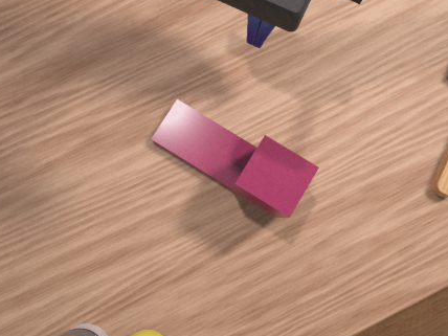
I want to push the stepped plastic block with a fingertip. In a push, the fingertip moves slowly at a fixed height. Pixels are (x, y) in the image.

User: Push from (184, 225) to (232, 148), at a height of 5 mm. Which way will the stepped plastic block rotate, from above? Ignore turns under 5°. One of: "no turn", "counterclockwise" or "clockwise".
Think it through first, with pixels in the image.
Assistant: In the image, it goes mostly up.
The center of mass is at (255, 171).
The push's line passes left of the center of mass.
Pushing up, left of the center of mass, turns it clockwise.
Answer: clockwise
